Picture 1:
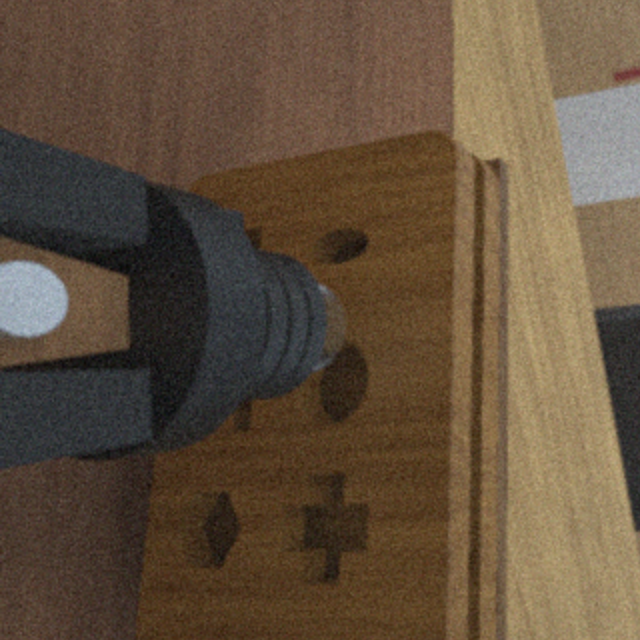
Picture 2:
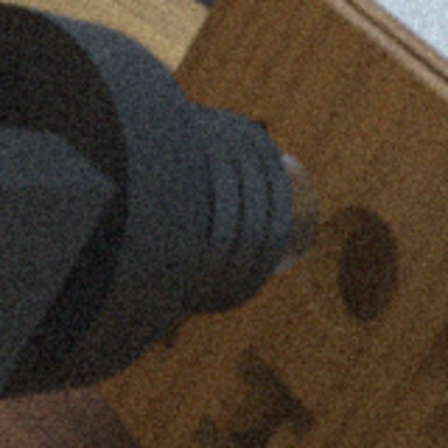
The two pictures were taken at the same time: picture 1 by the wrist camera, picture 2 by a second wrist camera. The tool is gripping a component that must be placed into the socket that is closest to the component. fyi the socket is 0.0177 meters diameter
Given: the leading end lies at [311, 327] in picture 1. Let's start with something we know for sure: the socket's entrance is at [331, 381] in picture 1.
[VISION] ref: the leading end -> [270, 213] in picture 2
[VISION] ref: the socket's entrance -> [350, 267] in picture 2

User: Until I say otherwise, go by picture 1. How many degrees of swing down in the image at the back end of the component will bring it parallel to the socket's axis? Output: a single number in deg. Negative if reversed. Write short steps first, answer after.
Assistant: Leading end at [311, 327]
50 mm back along its center line: [20, 312]
If it were straight, that would be at [24, 259]
The difference has a component of 53.4 px down in the image
At about 7.89 px/mm, that's 53.4 / 7.89 = 6.8 mm
Its back end leans asin(6.8 / 50) = 8° that way, so its leading end points up in the image
=> -8

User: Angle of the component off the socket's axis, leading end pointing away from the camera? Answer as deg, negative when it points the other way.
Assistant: 2

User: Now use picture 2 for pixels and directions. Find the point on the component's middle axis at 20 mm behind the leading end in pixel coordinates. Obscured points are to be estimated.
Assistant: [148, 208]

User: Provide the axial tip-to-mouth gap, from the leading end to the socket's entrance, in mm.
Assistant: 8.7 mm

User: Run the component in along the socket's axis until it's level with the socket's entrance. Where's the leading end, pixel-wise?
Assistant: [318, 219]

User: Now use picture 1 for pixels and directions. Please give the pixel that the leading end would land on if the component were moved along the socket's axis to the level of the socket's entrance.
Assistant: [341, 335]
